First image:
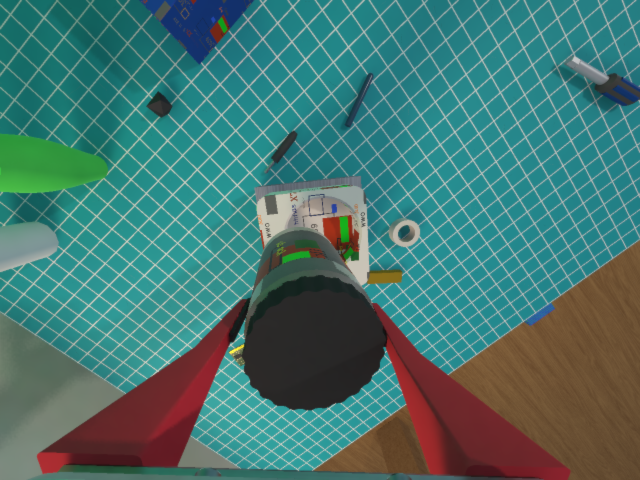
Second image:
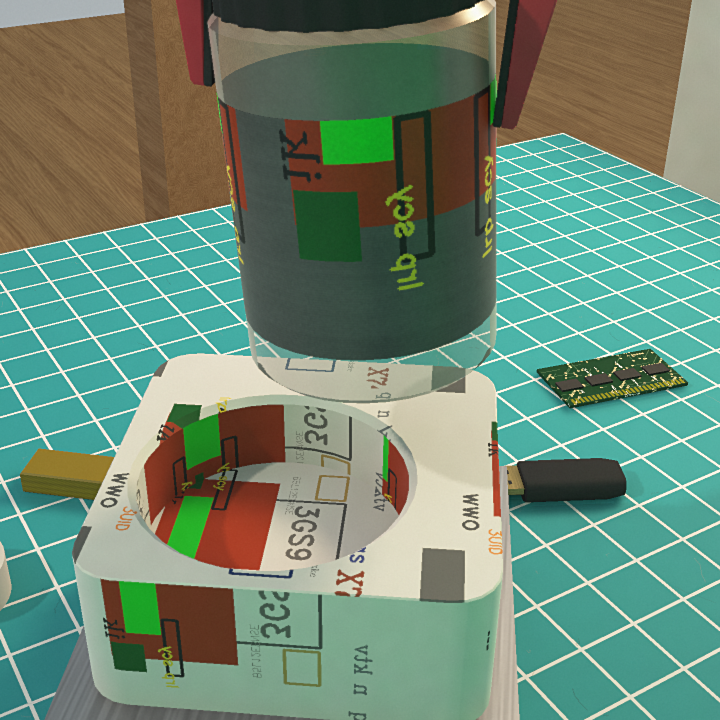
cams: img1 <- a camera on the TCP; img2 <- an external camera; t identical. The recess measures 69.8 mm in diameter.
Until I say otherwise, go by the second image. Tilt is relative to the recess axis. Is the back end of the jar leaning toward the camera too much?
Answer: No
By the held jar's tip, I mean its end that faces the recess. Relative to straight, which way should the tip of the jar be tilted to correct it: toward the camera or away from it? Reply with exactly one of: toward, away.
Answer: away
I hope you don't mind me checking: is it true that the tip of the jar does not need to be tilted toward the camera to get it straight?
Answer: Yes
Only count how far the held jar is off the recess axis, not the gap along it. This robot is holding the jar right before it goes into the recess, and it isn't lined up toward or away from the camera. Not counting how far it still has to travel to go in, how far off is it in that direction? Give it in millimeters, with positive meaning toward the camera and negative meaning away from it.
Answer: -7.9 mm
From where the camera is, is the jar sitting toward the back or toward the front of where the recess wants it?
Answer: back
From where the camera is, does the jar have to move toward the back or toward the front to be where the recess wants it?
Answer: front
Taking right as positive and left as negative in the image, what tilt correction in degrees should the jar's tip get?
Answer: -4.1°
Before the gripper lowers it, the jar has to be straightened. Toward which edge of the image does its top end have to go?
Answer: Right
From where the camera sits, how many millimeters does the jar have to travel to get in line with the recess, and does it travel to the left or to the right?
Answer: 25.4 mm, to the left
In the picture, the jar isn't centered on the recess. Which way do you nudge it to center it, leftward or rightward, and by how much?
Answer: Leftward, 25.4 mm
